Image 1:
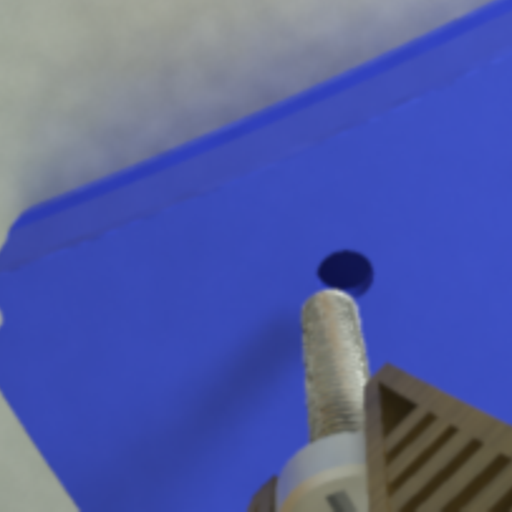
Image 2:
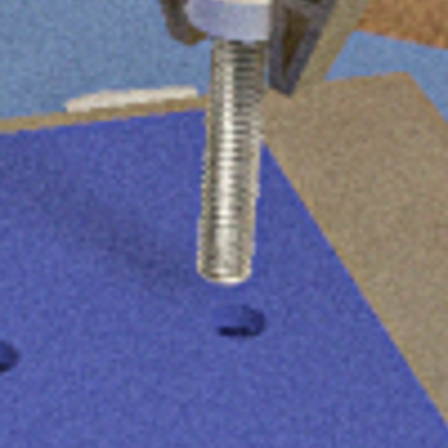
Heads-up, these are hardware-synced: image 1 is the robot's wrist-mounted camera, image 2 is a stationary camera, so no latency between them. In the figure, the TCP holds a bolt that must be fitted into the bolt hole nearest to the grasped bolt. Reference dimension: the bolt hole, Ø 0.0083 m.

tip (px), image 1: (329, 313)
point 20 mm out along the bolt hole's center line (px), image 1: (356, 339)
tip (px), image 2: (223, 270)
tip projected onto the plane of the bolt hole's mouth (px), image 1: (326, 293)

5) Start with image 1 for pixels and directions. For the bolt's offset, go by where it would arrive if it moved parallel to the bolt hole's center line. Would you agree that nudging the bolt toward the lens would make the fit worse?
No

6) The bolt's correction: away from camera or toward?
Toward the camera.
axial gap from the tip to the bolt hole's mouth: 6.7 mm

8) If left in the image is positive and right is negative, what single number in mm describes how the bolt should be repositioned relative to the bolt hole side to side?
-3.1 mm

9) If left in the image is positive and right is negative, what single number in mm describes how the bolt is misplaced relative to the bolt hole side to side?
+3.1 mm
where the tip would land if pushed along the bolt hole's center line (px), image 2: (220, 308)
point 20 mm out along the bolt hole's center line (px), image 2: (247, 205)
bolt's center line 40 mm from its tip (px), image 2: (241, 27)
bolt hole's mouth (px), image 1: (345, 275)
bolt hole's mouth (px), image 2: (238, 321)
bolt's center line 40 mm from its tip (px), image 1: (350, 478)
